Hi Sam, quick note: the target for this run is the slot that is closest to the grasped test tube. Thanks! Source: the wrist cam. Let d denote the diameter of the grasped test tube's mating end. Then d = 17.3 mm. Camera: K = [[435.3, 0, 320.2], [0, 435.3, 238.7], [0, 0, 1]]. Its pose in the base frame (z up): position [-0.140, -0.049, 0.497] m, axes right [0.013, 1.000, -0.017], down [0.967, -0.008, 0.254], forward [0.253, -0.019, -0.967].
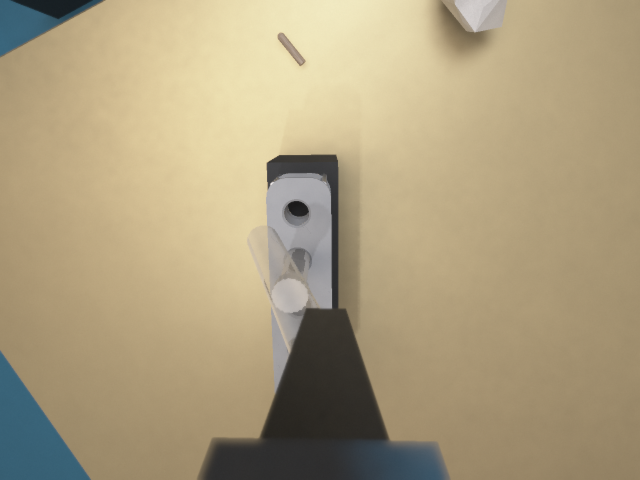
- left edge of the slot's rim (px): (283, 213)
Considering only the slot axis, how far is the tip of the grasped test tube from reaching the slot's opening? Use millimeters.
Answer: Hard to tell when looking along the axis: probably 48 to 80 mm. A look from the side would help.
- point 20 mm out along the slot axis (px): (294, 219)
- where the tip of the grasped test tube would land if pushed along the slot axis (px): (277, 214)
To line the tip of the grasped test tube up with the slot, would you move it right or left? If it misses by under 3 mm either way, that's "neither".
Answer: right
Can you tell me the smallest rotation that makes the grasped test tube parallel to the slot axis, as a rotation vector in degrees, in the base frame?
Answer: [18, -8, 0]
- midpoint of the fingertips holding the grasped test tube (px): (325, 360)
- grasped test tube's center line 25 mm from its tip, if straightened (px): (255, 252)
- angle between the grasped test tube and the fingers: 19°
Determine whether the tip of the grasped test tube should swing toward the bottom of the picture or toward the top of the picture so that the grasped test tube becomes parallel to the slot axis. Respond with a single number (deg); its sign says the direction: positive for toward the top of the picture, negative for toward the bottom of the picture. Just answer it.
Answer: -7
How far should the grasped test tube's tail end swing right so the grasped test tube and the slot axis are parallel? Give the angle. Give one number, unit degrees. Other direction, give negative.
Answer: -18
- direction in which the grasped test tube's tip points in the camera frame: [-0.29, -0.36, 0.89]
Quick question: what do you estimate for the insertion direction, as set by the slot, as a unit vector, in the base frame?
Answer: [0.00, 0.00, -1.00]
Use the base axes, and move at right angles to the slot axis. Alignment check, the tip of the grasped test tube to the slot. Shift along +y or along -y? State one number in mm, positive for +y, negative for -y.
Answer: +13.6
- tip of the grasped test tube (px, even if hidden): (262, 239)
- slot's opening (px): (296, 213)
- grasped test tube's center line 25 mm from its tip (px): (271, 257)
